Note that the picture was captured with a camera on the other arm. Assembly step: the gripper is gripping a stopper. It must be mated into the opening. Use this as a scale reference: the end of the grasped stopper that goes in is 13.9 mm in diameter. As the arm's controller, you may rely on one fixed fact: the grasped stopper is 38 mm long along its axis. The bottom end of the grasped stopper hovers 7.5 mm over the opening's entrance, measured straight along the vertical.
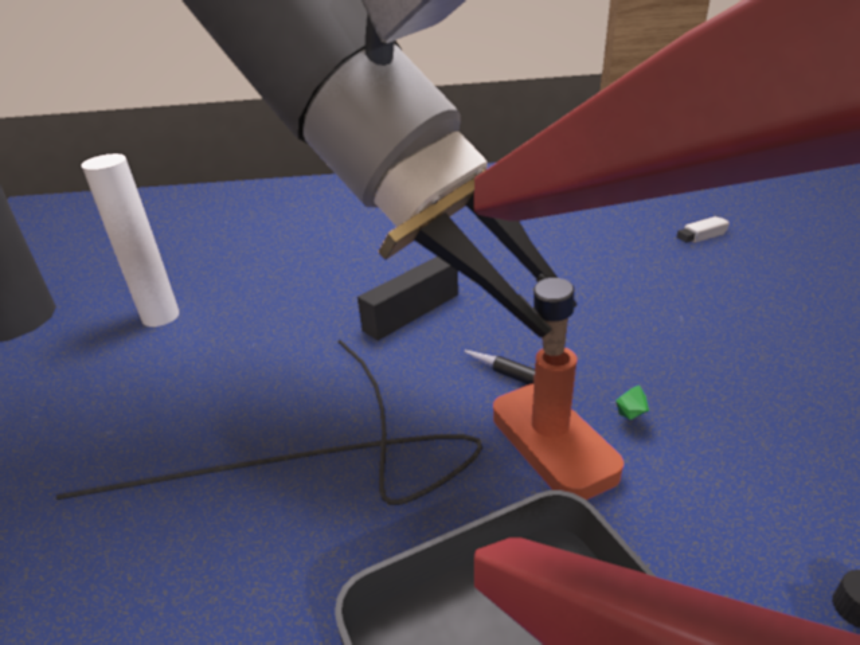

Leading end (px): [553, 348]
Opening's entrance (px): [556, 357]
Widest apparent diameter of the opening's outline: 29 px
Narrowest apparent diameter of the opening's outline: 17 px
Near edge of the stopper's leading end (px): [553, 355]
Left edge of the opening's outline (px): [542, 356]
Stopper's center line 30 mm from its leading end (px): [553, 301]
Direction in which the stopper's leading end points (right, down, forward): [0.15, 0.78, 0.61]
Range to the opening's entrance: 32.8 cm
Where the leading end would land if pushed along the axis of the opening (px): [552, 360]
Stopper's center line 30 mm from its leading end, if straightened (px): [558, 299]
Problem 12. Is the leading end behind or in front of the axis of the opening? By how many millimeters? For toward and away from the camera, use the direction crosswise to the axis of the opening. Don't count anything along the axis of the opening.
In front, 3 mm
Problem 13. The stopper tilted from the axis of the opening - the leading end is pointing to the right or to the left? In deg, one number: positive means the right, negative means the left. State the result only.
4
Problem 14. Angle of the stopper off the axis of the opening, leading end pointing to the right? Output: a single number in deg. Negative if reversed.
4
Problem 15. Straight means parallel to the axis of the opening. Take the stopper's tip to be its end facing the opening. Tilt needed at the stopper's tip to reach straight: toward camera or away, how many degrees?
Toward, 4°
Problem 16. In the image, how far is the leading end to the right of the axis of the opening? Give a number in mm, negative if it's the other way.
-2
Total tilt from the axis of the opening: 5°
